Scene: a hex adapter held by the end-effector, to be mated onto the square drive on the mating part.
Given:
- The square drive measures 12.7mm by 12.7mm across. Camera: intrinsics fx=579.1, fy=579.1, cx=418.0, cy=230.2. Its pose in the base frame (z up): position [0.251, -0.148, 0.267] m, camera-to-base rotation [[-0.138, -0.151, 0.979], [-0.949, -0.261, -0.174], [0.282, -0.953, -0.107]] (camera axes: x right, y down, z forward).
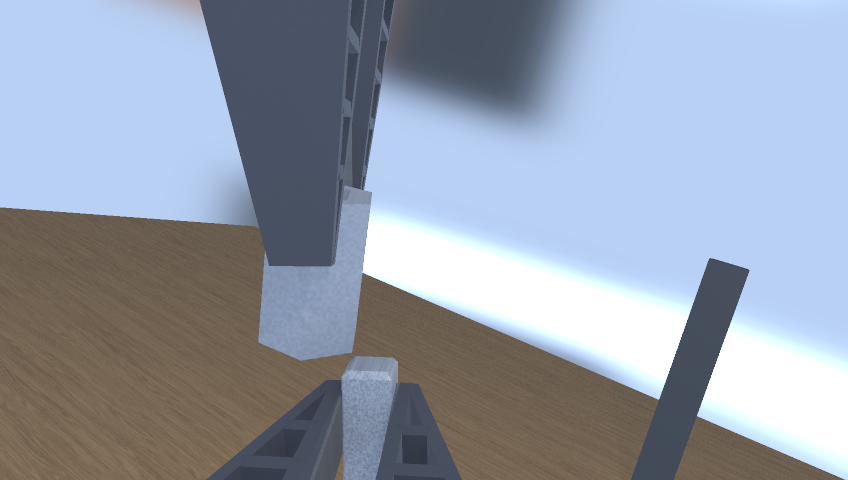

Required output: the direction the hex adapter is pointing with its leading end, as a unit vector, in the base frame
[0.13, -0.16, -0.98]

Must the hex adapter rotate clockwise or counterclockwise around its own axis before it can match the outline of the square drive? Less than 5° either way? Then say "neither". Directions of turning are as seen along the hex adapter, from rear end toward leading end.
clockwise

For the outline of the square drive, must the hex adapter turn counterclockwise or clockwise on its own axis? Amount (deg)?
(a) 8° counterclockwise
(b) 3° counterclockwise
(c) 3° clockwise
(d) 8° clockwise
d

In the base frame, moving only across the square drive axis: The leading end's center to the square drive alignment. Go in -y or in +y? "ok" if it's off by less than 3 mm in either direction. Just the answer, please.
-y

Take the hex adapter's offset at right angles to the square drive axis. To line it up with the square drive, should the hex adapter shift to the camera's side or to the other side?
the camera's side

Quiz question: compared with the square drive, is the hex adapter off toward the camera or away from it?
Away from it

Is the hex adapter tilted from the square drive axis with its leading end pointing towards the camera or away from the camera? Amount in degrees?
away, 8°

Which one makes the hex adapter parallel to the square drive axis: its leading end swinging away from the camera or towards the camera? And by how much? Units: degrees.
towards, 8°

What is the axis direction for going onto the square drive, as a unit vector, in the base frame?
[0.00, -0.28, -0.96]

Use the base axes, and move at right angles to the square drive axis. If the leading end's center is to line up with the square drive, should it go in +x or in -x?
-x

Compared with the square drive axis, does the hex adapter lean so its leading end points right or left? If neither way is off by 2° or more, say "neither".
left

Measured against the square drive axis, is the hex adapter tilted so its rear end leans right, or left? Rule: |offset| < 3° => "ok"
right
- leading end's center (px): (309, 336)
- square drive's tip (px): (370, 363)
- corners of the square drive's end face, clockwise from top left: (354, 355), (394, 356), (388, 372), (345, 370)
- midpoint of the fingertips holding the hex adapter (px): (317, 253)
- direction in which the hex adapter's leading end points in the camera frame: [-0.14, 0.96, 0.26]
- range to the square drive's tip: 15.2 cm
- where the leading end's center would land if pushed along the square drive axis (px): (309, 345)
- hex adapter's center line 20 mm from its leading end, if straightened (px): (307, 265)
